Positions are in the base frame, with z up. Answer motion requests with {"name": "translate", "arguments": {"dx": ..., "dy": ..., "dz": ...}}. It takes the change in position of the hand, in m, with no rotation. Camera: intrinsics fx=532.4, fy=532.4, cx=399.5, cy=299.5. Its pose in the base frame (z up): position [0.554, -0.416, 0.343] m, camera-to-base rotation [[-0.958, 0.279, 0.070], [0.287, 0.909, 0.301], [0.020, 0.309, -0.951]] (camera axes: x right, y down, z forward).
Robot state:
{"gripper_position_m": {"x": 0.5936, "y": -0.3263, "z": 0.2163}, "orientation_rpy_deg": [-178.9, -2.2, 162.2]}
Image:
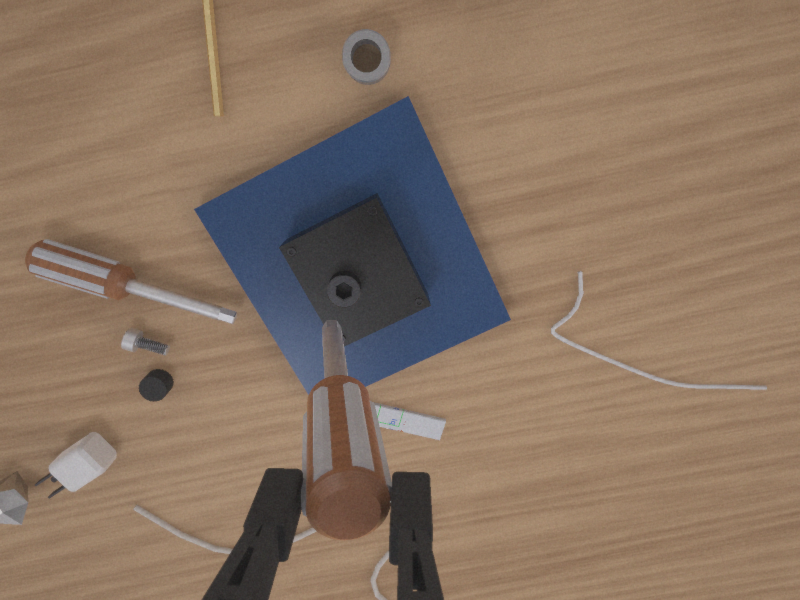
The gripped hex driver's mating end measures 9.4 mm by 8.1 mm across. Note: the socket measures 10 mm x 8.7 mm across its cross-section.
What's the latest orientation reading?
[-178.9, -2.2, 162.2]
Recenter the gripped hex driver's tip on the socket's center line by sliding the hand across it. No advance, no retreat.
{"name": "translate", "arguments": {"dx": -0.0020, "dy": -0.0011, "dz": 0.0000}}
